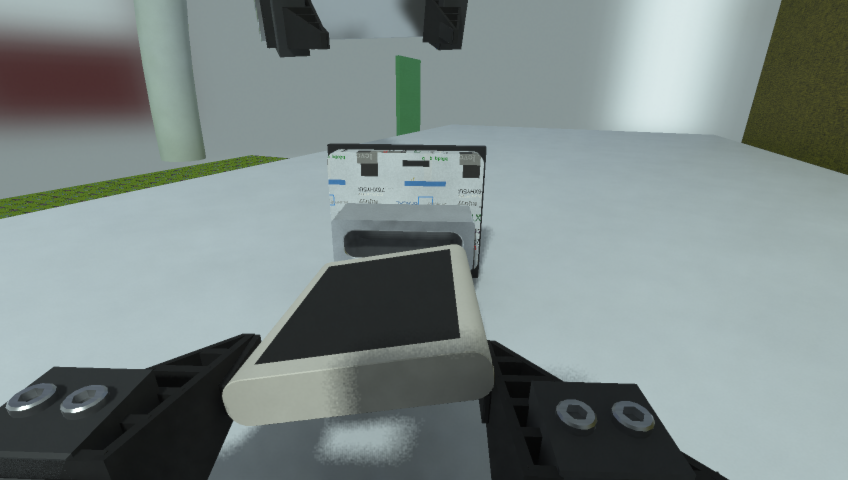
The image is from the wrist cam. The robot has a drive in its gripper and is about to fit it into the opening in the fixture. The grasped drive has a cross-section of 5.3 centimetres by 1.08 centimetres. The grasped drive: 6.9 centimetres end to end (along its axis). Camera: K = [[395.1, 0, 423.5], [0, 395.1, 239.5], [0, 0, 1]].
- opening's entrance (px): (402, 245)
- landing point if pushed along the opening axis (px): (402, 228)

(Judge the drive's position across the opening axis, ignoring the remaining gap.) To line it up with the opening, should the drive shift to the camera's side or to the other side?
the other side

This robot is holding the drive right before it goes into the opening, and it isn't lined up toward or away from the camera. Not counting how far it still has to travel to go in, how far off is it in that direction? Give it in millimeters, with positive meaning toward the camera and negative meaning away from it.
+8 mm

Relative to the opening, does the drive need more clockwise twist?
Yes.

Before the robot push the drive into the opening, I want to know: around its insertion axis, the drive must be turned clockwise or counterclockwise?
Clockwise
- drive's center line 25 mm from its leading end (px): (384, 296)
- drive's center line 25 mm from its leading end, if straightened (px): (384, 301)

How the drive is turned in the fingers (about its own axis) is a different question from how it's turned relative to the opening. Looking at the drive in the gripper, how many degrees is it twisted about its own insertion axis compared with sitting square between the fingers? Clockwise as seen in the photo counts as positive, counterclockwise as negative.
-10°

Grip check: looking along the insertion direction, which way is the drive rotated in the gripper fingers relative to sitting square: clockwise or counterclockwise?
Counterclockwise
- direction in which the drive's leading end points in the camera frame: [0.03, -0.27, 0.96]
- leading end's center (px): (393, 267)

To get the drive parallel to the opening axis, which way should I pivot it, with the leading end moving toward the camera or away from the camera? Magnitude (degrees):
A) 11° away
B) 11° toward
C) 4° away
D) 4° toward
D
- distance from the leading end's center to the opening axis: 8 mm
